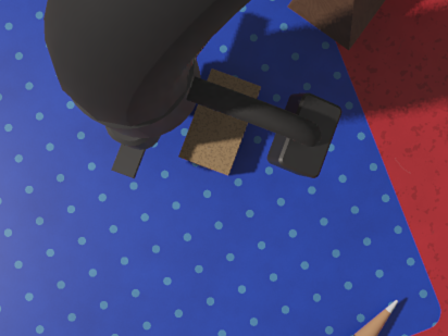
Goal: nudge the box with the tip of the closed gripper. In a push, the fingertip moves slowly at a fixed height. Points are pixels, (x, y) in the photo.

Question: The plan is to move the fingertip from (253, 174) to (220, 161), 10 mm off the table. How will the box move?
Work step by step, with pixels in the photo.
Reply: In the photo, it goes mostly left.
The center of mass is at (220, 122).
The push's line passes below the center of mass.
Pushing left, below the center of mass, turns it clockwise.
Answer: It slides, and turns clockwise by about 25° (seen from above).
